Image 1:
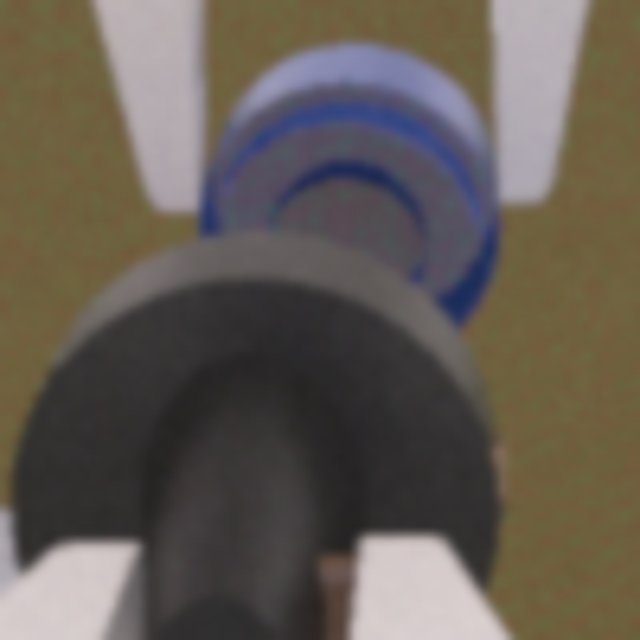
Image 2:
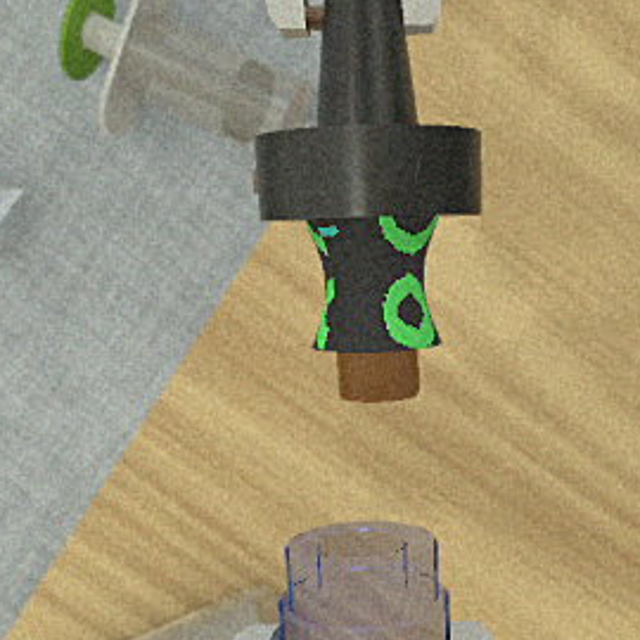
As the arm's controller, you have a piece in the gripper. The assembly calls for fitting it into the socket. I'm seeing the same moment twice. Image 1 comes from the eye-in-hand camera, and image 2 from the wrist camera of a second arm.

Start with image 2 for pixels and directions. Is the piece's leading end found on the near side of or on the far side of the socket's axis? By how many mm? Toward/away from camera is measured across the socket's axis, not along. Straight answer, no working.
0.1 mm to the far side
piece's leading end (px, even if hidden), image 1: (286, 343)
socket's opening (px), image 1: (344, 258)
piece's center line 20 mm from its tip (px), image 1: (268, 440)
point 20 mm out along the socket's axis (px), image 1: (333, 335)
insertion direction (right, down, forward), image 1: [0.02, -0.24, 0.97]
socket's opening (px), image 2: (361, 542)
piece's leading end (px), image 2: (379, 395)
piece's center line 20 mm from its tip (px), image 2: (372, 241)
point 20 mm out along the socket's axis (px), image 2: (354, 399)
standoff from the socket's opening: 20.4 mm
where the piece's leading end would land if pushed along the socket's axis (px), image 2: (385, 540)
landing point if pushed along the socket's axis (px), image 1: (302, 264)
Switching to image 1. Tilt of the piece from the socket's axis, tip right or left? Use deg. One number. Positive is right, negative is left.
0
